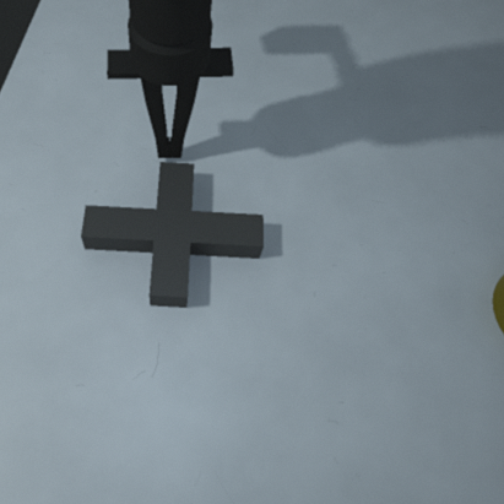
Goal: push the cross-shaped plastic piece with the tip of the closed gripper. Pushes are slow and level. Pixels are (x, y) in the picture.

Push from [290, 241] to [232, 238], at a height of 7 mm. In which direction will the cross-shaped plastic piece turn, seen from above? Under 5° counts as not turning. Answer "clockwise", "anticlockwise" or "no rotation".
no rotation
